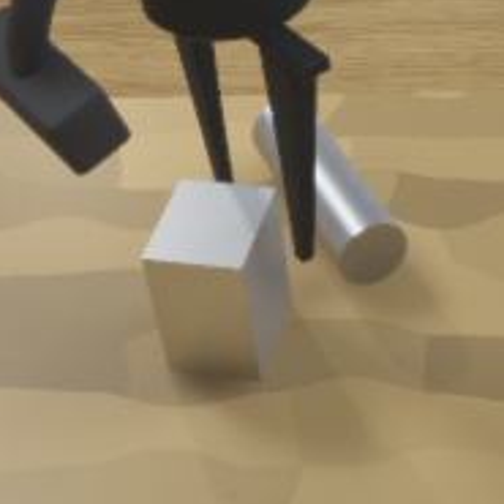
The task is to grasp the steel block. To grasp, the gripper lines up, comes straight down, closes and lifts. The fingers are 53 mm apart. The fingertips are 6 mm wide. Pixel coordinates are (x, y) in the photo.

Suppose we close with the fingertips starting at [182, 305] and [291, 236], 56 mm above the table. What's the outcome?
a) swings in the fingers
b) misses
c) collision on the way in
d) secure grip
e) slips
e
